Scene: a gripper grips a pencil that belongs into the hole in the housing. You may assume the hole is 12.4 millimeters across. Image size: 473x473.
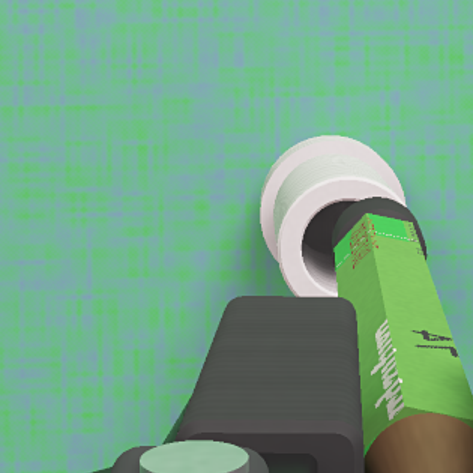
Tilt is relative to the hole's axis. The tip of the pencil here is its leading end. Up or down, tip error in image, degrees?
Up 4°

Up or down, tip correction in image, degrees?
Down 4°

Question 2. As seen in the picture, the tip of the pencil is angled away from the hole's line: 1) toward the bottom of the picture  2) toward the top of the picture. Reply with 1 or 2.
2

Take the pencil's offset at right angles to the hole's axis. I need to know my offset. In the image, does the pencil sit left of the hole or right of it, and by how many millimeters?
Right of it, 2 mm

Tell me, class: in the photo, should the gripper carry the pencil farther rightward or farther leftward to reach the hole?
It should carry it farther leftward.

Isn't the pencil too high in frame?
Yes

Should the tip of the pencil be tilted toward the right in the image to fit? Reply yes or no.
no
